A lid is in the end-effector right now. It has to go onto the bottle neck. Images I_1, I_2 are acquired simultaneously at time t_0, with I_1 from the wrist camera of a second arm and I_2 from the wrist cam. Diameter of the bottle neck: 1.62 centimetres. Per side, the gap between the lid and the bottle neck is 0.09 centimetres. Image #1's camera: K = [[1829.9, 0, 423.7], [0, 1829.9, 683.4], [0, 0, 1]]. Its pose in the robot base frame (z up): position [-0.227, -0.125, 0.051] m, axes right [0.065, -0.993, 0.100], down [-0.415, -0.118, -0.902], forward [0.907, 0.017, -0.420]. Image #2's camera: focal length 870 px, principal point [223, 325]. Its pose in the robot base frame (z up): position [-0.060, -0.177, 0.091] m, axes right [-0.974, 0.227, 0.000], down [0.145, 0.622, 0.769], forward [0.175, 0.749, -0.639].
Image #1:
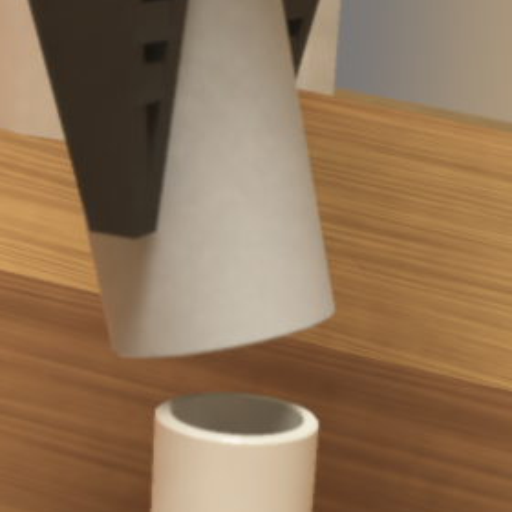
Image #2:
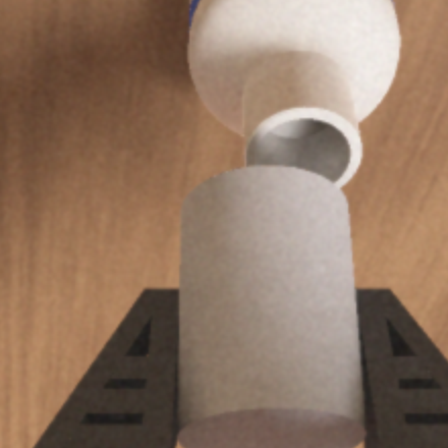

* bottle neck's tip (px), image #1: [237, 415]
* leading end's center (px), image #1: [224, 331]
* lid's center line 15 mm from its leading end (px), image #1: [194, 179]
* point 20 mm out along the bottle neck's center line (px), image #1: [249, 211]
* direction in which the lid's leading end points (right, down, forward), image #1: [0.15, 0.92, 0.36]
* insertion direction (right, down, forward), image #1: [-0.10, 0.90, 0.42]
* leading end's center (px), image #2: [263, 212]
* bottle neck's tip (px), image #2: [302, 157]
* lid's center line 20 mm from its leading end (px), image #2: [268, 348]
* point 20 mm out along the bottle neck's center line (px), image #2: [312, 263]
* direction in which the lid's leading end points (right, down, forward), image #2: [-0.01, -0.91, 0.42]
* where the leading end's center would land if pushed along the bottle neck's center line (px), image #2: [262, 180]
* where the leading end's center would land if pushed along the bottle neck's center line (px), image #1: [220, 395]
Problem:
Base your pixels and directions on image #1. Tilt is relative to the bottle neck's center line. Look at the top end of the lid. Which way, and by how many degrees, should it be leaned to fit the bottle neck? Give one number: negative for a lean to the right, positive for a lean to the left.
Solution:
-14°
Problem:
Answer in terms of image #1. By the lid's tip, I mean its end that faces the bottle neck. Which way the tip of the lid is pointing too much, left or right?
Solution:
It points too much to the right.
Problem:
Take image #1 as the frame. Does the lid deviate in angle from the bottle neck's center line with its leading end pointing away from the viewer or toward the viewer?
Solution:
toward
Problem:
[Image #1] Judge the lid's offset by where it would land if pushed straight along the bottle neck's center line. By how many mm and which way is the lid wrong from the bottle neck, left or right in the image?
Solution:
2 mm left
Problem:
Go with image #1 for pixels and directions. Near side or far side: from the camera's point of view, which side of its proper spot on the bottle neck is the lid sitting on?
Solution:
Far side
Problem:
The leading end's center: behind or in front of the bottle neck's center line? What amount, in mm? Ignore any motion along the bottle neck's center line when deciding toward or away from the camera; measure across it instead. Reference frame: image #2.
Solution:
3 mm behind
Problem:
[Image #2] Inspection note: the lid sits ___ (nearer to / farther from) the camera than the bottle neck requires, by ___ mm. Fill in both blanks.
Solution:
Farther from, 3 mm
